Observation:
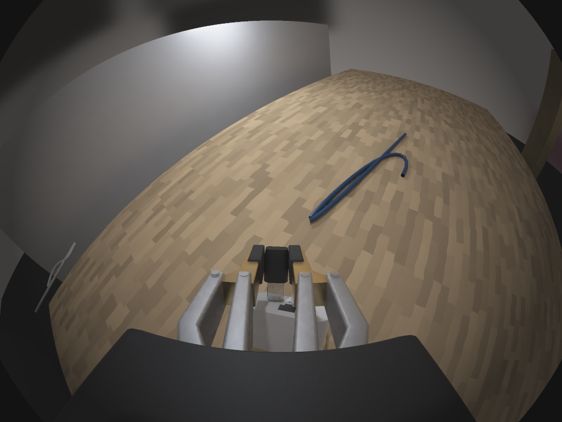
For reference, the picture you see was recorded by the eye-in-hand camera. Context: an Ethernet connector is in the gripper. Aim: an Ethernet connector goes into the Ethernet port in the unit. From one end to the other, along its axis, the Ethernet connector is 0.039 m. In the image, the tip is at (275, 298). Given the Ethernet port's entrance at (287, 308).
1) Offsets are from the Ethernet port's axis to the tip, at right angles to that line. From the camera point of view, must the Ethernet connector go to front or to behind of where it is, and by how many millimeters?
To front, 10 mm

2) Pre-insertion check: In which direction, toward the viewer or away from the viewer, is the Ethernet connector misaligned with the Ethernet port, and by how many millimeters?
Away from the viewer, 10 mm

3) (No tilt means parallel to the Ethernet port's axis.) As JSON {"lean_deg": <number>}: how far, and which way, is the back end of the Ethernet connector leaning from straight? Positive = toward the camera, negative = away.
{"lean_deg": -5}

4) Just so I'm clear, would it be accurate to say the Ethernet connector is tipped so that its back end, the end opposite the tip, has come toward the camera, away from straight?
No

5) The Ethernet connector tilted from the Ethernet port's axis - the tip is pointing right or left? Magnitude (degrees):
right, 2°

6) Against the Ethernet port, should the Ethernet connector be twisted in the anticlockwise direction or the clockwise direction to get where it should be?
clockwise

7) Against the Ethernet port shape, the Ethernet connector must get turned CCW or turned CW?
CW

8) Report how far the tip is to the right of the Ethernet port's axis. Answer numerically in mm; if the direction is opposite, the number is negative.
-9

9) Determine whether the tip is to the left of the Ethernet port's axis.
yes

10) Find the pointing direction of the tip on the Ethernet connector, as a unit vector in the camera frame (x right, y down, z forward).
[-0.04, 1.00, 0.04]

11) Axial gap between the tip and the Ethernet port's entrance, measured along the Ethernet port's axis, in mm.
2 mm

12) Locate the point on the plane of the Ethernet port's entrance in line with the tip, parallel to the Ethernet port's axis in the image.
(275, 300)

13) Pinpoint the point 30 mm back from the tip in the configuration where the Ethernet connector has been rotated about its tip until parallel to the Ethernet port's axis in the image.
(277, 261)
